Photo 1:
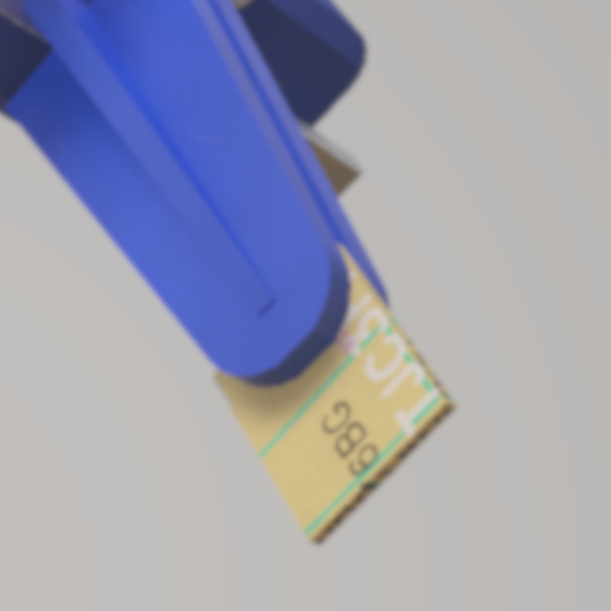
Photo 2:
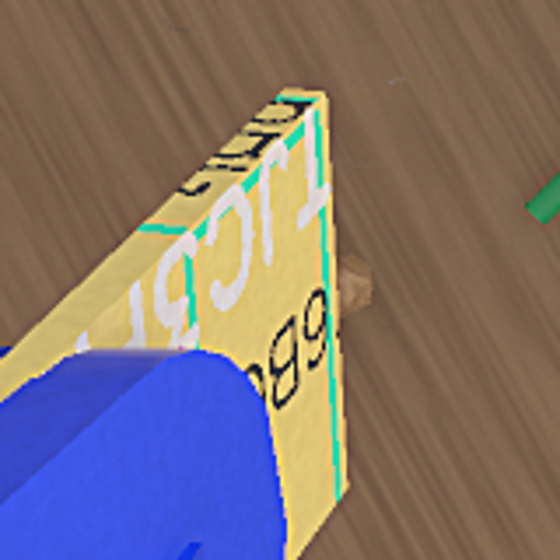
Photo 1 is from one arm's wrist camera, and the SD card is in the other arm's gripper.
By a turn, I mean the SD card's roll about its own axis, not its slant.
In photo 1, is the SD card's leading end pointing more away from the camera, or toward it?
toward

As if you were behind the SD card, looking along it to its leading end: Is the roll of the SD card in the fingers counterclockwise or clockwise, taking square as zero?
clockwise

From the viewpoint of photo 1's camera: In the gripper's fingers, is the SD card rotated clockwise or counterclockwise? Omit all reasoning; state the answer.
counterclockwise

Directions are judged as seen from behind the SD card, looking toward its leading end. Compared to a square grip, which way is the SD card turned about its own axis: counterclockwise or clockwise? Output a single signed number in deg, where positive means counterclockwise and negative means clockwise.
-5.0

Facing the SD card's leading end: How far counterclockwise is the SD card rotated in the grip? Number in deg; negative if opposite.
5.0
